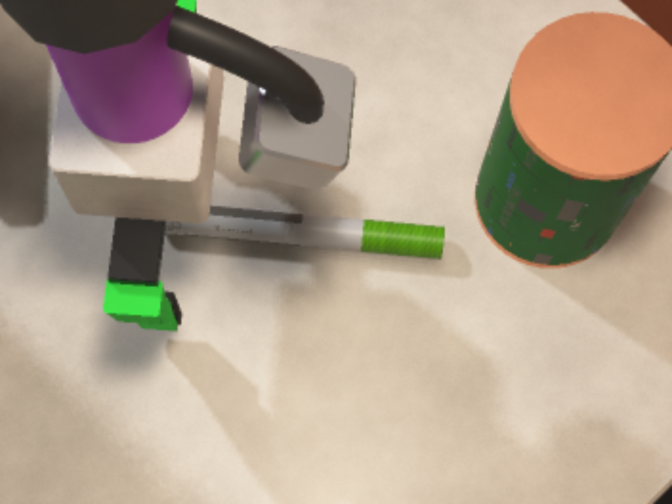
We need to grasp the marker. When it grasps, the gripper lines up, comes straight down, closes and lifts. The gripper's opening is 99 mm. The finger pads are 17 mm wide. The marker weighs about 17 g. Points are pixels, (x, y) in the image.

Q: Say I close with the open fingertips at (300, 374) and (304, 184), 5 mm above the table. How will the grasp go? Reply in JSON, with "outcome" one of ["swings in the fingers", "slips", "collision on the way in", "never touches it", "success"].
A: {"outcome": "success"}
